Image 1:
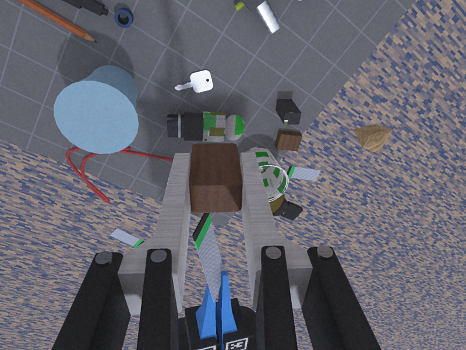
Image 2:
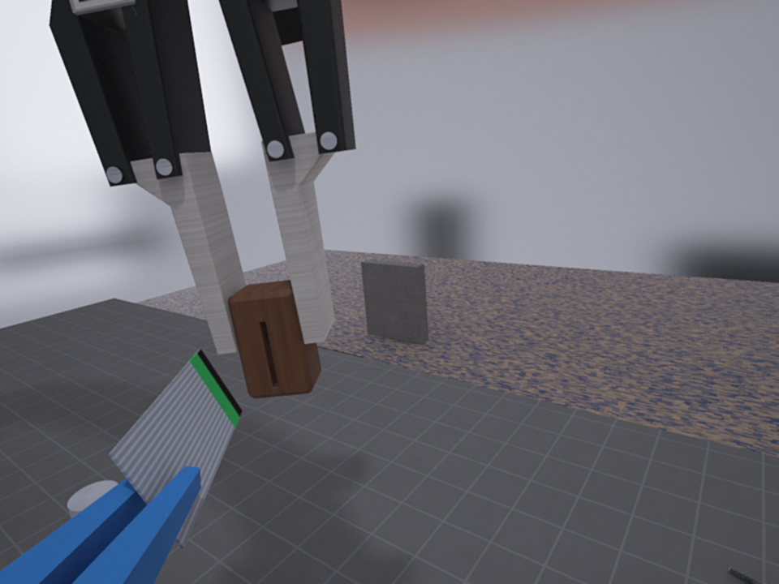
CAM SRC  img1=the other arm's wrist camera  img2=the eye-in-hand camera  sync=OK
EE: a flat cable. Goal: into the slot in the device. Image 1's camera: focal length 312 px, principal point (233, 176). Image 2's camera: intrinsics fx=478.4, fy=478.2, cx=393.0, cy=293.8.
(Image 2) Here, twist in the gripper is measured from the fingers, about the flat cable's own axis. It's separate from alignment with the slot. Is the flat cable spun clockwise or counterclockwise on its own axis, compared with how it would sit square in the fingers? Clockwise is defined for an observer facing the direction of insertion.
Counterclockwise

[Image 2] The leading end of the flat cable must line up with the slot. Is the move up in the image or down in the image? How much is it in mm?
0 mm

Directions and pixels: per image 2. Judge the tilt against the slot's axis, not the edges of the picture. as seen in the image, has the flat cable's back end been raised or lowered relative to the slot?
it's been raised.

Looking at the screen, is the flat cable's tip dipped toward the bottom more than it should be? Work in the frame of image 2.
Yes

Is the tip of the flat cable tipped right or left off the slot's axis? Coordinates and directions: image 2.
Left

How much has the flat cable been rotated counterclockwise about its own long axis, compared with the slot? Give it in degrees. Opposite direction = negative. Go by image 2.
20

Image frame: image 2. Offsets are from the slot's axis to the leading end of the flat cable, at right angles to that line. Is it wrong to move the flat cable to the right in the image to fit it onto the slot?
No

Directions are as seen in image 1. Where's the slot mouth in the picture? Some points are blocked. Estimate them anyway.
(214, 187)

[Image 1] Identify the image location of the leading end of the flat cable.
(200, 220)

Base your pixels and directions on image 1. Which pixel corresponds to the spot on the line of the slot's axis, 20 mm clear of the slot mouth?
(214, 218)

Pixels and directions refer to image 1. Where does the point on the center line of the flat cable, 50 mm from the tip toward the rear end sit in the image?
(218, 282)

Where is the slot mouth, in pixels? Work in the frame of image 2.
(269, 355)

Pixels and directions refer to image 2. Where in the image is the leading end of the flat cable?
(220, 381)

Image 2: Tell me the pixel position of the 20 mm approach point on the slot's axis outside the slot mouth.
(247, 382)

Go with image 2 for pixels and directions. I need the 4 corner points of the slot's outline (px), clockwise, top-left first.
(259, 322), (265, 321), (278, 387), (272, 387)

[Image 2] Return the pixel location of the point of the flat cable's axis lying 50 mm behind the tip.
(156, 488)

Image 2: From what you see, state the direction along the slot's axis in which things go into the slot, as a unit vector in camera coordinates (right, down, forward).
[0.05, -0.26, 0.96]

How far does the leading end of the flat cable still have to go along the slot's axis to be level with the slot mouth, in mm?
20 mm

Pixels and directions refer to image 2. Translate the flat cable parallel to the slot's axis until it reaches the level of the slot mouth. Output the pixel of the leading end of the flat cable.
(246, 353)

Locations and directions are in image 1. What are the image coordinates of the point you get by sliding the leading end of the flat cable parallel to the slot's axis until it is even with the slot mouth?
(199, 189)
